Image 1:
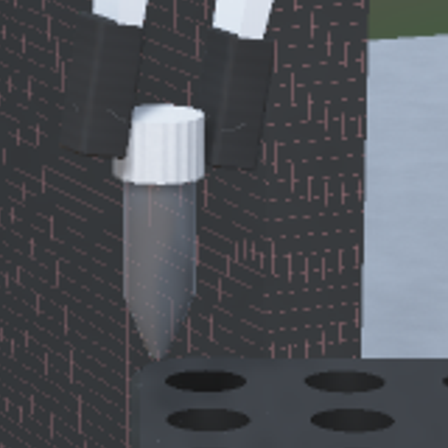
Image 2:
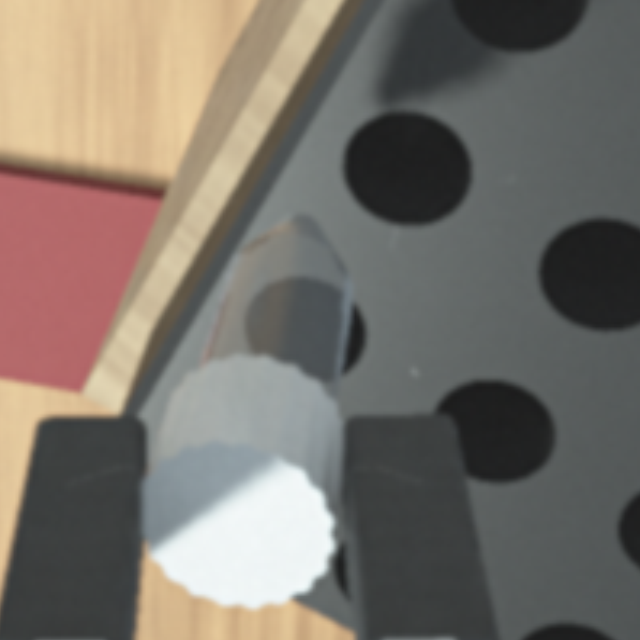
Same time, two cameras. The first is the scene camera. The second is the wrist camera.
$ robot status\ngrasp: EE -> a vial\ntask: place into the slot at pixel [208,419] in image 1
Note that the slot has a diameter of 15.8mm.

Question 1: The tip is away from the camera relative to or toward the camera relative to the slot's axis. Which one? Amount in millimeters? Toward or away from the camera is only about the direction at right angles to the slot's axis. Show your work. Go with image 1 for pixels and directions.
Image 1: tip at (158, 355), slot at (208, 419)
Image 2: tip at (304, 226), slot at (406, 169)
Let g be the gap along the axis, d the offset away from image 1's camera, and s the offset to the right in image 1
s ≈ -9.3 mm
In image 1 it looks 11.7 mm out along the axis: 0.96 g + 0.28 d = 11.7
In image 2 it looks 7.9 mm out along the axis: 0.5 g - 0.8 d + 0.34 s = 7.9
Solving: g = 13.7 mm, d = -5.3 mm
So: toward, 5.3 mm
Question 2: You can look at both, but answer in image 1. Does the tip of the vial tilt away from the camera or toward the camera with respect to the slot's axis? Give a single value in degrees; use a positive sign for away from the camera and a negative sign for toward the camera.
0
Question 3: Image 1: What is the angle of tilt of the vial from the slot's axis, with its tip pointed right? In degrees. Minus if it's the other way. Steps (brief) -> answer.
Tip at (158, 355)
30 mm back along its center line: (158, 195)
If it were straight, that would be at (158, 195)
The difference has a component of 0.0 px left
At about 5.52 px/mm, that's 0.0 / 5.52 = 0.0 mm
Its back end leans asin(0.0 / 30) = 0° that way
So: 0
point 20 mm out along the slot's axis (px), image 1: (209, 315)
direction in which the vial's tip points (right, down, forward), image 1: [-0.02, 0.94, 0.34]
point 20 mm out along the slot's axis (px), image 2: (396, 264)
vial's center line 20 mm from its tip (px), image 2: (278, 337)
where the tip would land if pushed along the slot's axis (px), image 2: (318, 165)
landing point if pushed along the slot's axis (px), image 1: (158, 427)
